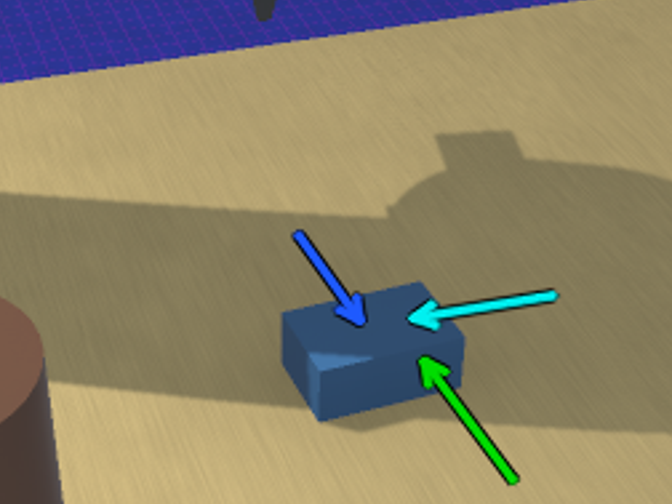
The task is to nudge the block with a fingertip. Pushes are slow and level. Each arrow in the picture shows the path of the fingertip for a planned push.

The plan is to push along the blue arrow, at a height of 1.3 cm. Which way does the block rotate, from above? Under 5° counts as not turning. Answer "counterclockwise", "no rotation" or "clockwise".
no rotation
